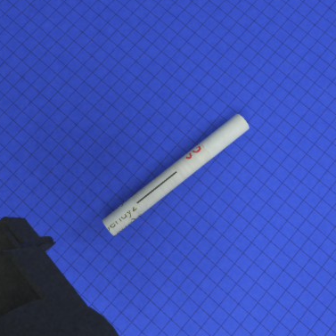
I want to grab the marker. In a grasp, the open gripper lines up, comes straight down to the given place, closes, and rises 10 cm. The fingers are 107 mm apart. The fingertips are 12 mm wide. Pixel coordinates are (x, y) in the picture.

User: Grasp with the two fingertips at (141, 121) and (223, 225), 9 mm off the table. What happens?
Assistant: It's held firmly, and lifts cleanly.
